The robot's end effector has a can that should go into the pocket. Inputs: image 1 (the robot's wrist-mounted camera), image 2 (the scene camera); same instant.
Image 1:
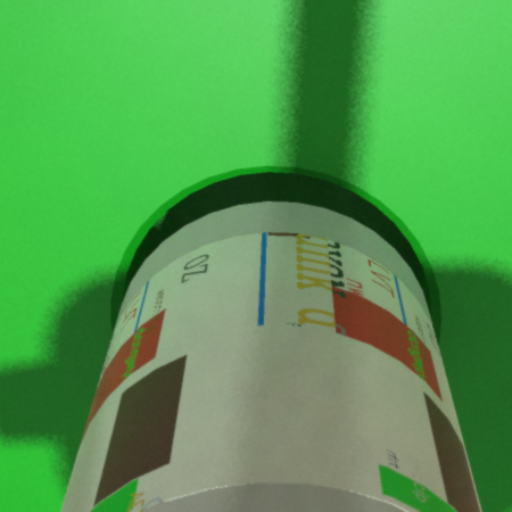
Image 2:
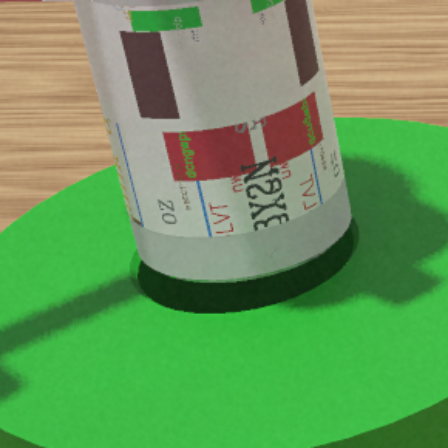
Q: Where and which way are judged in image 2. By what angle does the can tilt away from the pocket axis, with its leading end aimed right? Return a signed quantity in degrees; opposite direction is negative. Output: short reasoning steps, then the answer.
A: Leading end at (246, 234)
50 mm back along its center line: (212, 82)
If it were straight, that would be at (210, 87)
The difference has a component of 3.7 px right
At about 3.52 px/mm, that's 3.7 / 3.52 = 1.1 mm
Its back end leans asin(1.1 / 50) = 1° that way, so its leading end points left
So: -1
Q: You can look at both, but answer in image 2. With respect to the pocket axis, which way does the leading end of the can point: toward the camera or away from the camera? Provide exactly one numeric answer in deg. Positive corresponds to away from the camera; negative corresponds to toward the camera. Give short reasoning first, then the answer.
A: If it were straight, the can would be seen about 61° from end-on
It's seen about 65° from end-on
Its back end leans 65 - 61 = 4° away from the camera, so its leading end points toward the camera
So: -4
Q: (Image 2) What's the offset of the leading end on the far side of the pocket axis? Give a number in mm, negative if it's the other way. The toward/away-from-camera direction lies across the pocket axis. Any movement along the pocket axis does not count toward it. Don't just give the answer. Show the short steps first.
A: Image 2: leading end at (246, 234), pocket at (245, 250)
Image 1: leading end at (275, 339), pocket at (276, 322)
Let g be the gap along the axis, d the offset away from image 2's camera, and s the offset to the right in image 2
s ≈ 1.5 mm
In image 2 it looks 4.4 mm out along the axis: 0.87 g + 0.5 d = 4.4
In image 1 it looks 0.4 mm across the axis (right is positive): 0.95 d - 0.32 s = 0.4
Solving: g = 4.5 mm, d = 0.9 mm
So: 0.9
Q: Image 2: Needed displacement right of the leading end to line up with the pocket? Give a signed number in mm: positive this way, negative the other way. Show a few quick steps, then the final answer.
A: Leading end at (246, 234), pocket at (245, 250)
Gap along the axis ≈ 4.5 mm
Pushed straight in, it lands at (249, 247)
Its miss has a component of 4.9 px right
Scale that way ≈ 3.33 px/mm
Offset = 4.9 / 3.33 = 1.5 mm
So: -1.5
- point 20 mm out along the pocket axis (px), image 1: (269, 370)
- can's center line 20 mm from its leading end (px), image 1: (275, 395)
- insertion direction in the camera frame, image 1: [0.00, -0.33, 0.94]
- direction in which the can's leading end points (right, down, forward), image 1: [-0.05, -0.37, 0.93]
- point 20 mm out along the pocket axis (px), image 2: (231, 193)
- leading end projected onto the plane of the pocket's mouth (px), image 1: (277, 329)
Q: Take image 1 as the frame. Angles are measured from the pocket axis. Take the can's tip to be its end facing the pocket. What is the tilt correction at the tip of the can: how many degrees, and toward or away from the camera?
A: 2° away from the camera
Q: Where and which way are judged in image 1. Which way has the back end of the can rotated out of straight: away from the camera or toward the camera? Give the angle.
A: Away from the camera, 2°
